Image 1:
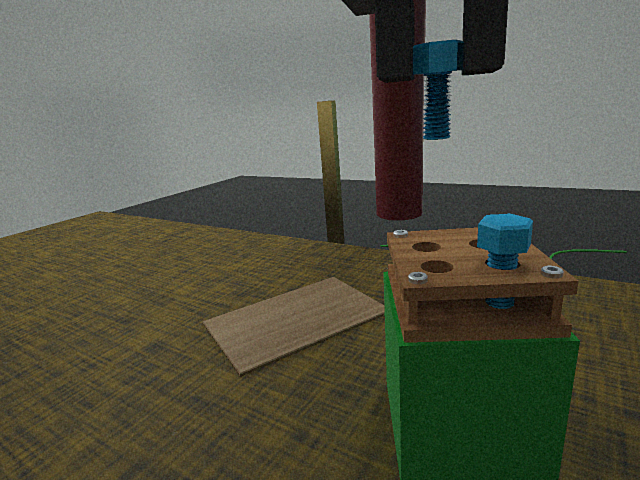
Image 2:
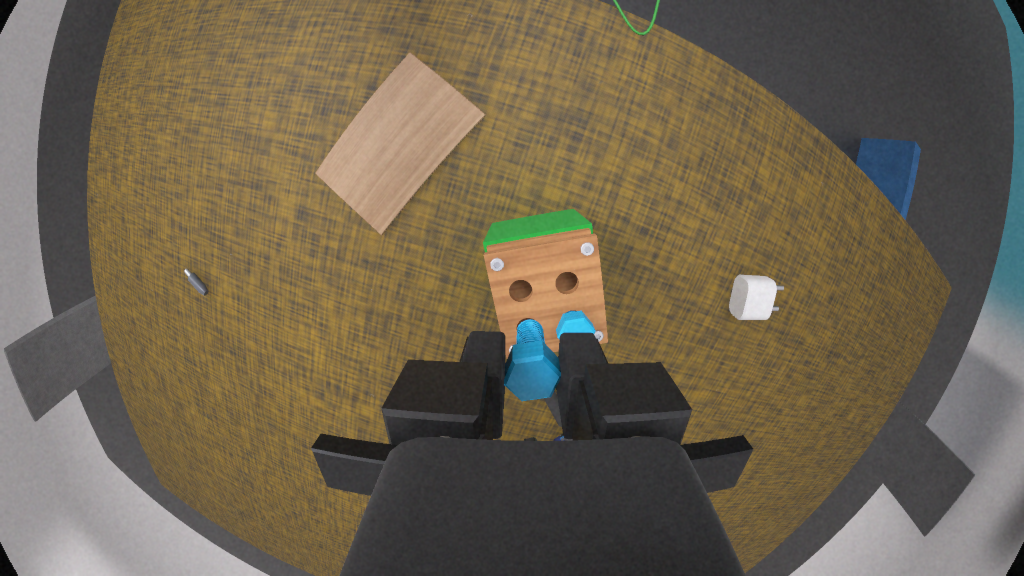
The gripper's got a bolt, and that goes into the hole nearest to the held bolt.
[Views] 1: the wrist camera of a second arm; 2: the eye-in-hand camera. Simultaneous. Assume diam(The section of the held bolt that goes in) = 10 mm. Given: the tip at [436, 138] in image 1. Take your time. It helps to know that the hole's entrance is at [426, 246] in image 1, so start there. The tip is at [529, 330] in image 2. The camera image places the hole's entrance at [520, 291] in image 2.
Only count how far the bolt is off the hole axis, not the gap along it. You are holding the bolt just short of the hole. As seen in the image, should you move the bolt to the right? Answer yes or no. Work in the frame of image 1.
No
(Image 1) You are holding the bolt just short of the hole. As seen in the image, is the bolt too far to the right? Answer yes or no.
Yes
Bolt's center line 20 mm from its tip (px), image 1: [437, 79]
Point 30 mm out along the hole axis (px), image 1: [427, 172]
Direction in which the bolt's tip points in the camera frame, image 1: [0.09, 0.93, 0.35]
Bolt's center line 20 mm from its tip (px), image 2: [531, 359]
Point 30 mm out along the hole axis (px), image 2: [520, 316]
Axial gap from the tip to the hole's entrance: 42.7 mm
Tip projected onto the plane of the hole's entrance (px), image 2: [527, 291]
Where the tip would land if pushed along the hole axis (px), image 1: [434, 247]
